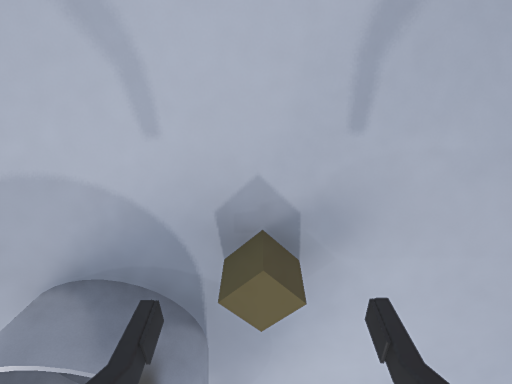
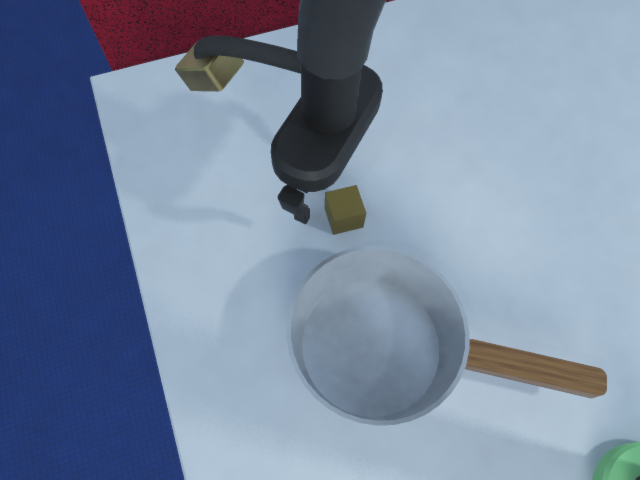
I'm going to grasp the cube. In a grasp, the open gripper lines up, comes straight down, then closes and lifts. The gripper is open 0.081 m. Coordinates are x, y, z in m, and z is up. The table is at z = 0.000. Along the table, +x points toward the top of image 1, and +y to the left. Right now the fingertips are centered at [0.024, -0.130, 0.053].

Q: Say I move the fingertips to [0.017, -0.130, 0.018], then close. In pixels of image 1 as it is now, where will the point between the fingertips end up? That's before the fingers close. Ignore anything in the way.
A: [263, 259]

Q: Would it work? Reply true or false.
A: false
